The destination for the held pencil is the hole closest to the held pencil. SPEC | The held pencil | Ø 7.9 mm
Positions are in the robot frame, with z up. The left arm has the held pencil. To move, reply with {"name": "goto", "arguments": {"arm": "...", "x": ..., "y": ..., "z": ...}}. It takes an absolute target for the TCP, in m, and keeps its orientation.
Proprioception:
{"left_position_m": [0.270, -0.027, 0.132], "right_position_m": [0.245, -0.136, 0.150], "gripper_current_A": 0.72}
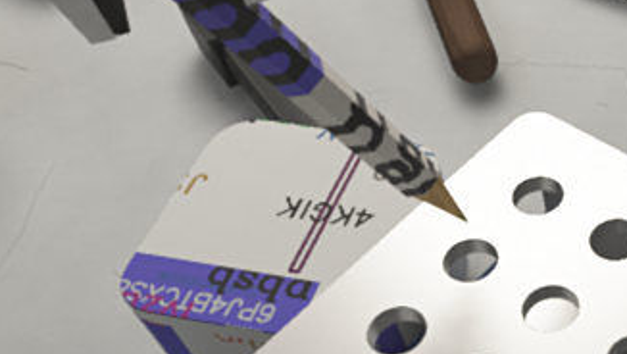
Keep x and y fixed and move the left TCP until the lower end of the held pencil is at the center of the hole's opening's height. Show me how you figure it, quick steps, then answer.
Now at [0.270, -0.027, 0.132]
Move by [0.000, 0.000, -0.007]
x: 0.270 + 0.000 = 0.270
y: -0.027 + 0.000 = -0.027
z: 0.132 - 0.007 = 0.125
Answer: {"name": "goto", "arguments": {"arm": "left", "x": 0.270, "y": -0.027, "z": 0.125}}
